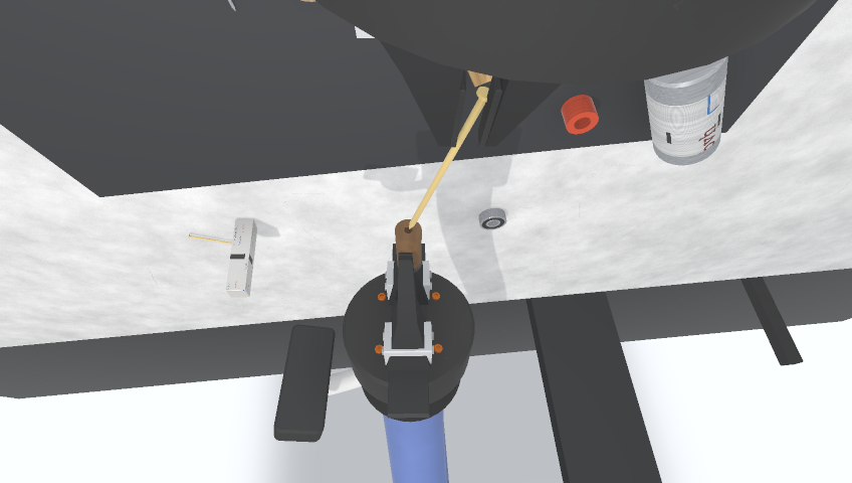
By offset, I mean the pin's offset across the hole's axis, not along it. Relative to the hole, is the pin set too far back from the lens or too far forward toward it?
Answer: Too far forward toward the lens, 6.9 mm.

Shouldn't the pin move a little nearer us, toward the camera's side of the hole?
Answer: No

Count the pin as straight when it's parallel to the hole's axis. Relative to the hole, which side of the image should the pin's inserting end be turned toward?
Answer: Right

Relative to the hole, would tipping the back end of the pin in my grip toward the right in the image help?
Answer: No
